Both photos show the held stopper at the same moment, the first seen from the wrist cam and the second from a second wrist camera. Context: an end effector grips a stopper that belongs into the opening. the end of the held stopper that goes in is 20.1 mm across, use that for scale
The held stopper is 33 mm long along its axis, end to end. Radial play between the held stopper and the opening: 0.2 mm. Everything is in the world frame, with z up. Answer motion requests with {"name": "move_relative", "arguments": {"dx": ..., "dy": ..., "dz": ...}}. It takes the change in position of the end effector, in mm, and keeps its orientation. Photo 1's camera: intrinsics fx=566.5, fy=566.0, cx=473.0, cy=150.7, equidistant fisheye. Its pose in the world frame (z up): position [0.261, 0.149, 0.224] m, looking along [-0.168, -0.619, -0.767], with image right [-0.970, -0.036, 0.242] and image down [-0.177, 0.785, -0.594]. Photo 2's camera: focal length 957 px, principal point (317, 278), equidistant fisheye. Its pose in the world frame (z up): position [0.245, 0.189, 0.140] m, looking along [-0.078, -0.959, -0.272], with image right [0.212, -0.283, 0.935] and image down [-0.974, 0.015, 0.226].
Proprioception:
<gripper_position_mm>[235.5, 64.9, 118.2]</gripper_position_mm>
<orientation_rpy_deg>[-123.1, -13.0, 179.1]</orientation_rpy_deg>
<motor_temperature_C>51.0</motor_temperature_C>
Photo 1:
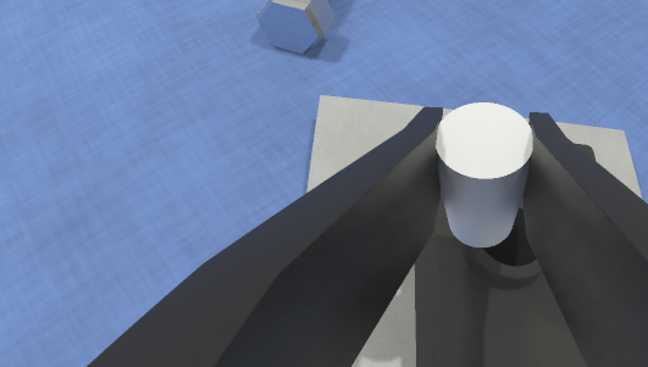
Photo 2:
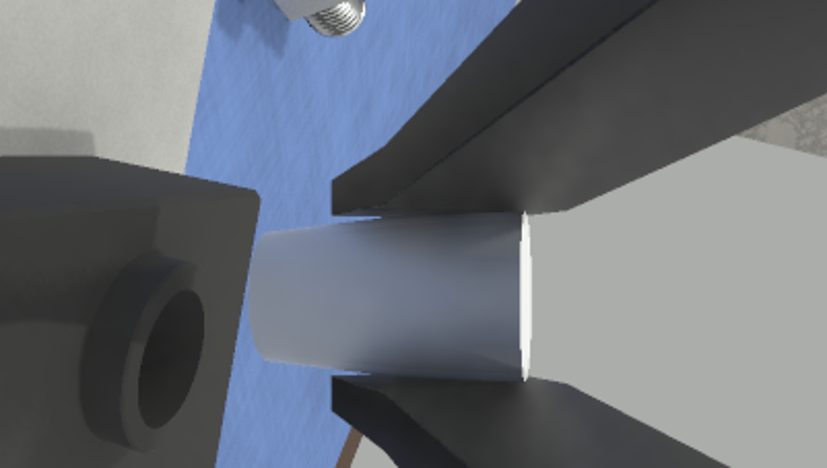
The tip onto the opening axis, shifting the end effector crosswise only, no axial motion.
{"name": "move_relative", "arguments": {"dx": -12.7, "dy": -5.3, "dz": 0.0}}
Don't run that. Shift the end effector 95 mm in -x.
{"name": "move_relative", "arguments": {"dx": -95.0, "dy": 0.0, "dz": 0.0}}
